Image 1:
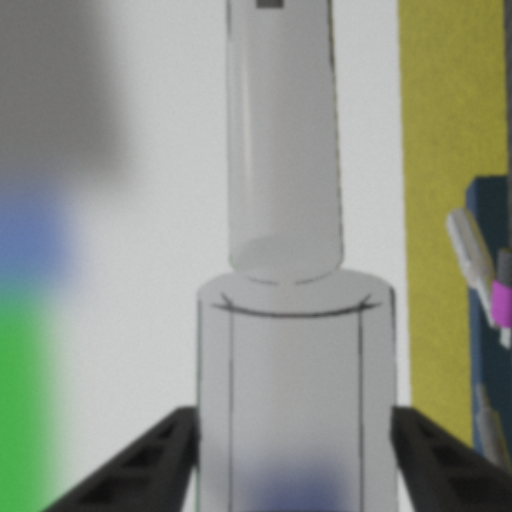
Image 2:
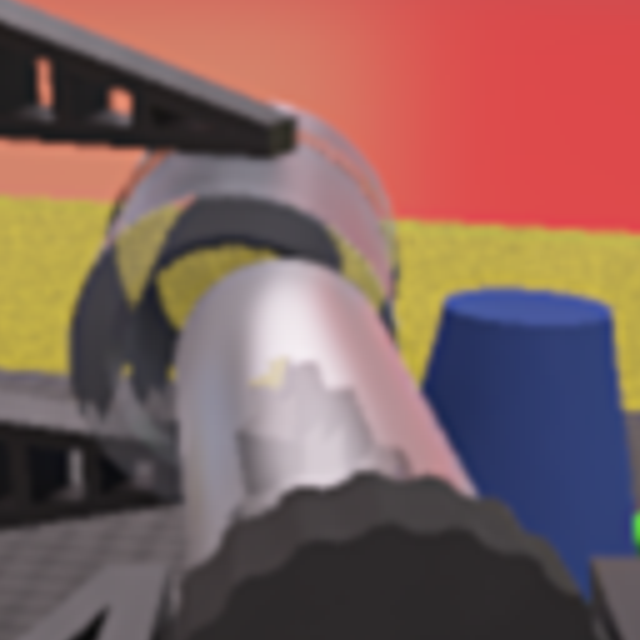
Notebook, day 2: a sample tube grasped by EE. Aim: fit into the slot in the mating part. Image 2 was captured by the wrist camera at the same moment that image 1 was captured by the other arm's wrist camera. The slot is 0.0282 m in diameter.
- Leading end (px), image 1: (286, 264)
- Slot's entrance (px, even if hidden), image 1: (295, 295)
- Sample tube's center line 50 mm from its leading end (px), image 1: (280, 69)
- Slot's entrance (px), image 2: (233, 361)
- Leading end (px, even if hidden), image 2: (282, 365)
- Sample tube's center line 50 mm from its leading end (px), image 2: (320, 493)
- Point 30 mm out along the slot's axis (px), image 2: (219, 435)
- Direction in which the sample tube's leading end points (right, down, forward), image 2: [-0.12, -0.40, 0.91]
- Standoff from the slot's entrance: 9.0 mm
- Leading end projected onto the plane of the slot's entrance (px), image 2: (284, 345)
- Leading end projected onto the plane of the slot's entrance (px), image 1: (286, 303)
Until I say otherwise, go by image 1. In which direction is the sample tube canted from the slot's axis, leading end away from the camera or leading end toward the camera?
Toward
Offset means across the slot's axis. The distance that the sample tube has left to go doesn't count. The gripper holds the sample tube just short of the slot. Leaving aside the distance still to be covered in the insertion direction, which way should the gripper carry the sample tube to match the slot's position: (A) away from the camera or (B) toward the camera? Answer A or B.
B
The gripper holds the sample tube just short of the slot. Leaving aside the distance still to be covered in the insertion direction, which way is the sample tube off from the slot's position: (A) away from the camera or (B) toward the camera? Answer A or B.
A
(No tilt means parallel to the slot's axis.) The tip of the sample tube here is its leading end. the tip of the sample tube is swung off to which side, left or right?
right
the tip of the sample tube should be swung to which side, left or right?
left
